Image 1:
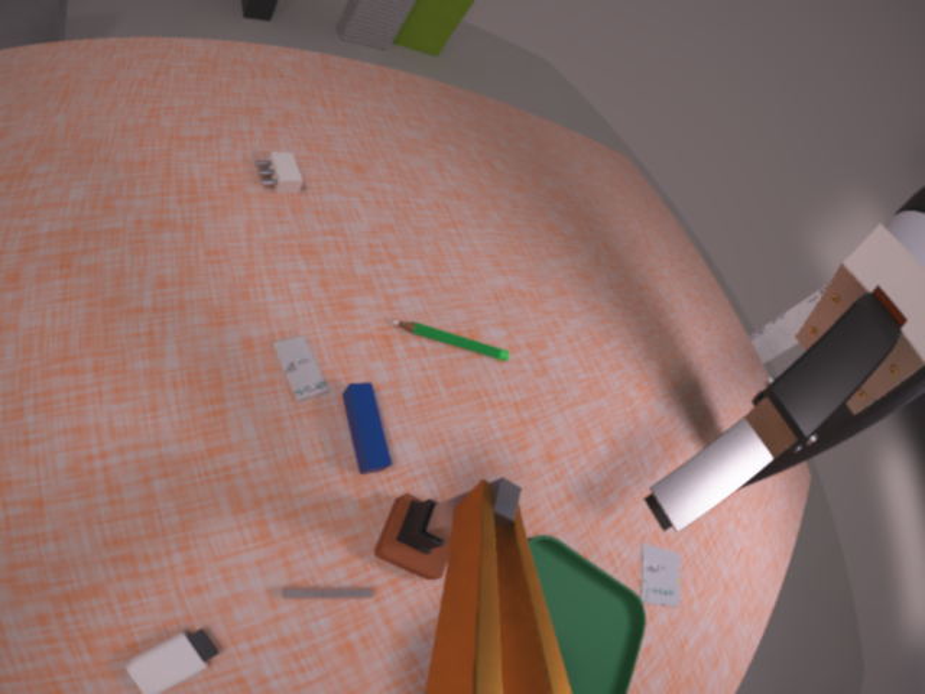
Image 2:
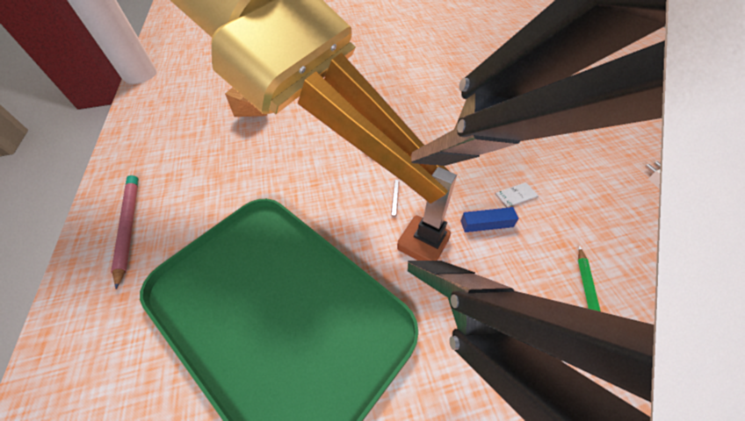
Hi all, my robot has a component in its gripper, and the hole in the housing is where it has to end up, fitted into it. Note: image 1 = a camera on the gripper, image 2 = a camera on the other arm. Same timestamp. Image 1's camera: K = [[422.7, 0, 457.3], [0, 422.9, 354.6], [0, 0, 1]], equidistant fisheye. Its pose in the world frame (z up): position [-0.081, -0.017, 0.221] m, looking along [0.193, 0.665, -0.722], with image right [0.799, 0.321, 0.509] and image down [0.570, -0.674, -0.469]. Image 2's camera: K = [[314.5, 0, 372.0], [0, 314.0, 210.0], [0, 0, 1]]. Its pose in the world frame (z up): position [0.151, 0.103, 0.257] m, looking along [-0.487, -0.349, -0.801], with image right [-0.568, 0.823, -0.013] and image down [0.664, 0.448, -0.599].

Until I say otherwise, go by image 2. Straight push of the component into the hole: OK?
Yes. It's lined up and straight, so guide it straight in.

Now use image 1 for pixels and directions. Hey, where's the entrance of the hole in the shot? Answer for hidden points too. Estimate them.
[436, 522]

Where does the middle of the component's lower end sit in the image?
[439, 522]

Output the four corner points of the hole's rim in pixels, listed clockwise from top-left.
[431, 502], [451, 512], [441, 542], [420, 532]

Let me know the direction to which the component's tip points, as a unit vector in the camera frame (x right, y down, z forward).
[-0.51, 0.47, 0.72]

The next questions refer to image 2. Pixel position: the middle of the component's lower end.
[433, 220]

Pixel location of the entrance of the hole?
[433, 223]

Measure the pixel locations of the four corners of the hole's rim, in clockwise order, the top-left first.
[427, 214], [445, 222], [439, 232], [421, 223]

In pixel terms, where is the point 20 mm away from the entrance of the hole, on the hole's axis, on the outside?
[436, 209]

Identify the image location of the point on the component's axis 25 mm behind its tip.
[437, 202]

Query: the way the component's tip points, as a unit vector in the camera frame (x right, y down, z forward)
[0.01, 0.60, 0.80]

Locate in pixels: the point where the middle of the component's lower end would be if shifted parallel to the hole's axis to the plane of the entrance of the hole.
[432, 222]

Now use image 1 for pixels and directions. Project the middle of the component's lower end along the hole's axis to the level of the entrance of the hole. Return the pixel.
[435, 523]
